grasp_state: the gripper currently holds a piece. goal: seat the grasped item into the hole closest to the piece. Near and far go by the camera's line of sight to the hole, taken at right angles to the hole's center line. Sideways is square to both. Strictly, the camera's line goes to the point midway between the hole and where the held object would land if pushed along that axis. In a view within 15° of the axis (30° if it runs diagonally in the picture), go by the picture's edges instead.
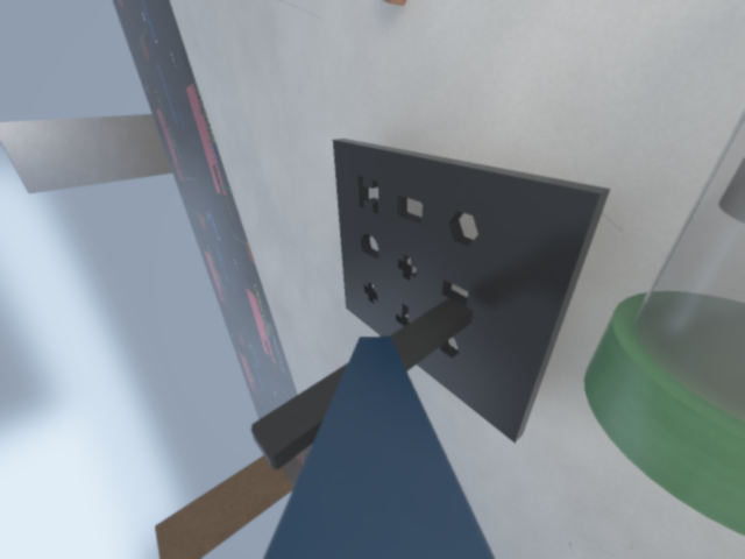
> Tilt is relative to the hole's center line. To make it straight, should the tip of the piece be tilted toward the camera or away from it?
The tip should be tilted 2° toward the camera.
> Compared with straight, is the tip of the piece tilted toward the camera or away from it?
The tip is tilted 2° away from the camera.
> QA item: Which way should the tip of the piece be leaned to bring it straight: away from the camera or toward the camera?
The tip should be leaned 2° toward the camera.
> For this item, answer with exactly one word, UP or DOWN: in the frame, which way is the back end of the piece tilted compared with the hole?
DOWN
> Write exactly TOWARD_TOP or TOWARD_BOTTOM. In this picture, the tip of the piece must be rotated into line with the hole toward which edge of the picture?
TOWARD_BOTTOM
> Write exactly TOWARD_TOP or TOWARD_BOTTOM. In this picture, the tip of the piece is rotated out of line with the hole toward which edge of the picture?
TOWARD_TOP
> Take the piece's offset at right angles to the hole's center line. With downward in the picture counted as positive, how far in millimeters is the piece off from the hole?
+4.3 mm
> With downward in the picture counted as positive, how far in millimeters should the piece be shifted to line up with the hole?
-4.3 mm
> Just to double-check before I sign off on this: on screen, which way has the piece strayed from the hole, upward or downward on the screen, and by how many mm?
Downward, 4.3 mm
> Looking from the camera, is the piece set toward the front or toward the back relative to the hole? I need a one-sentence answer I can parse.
It is set toward the front.
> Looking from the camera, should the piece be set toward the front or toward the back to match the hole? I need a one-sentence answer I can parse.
It should be set toward the back.
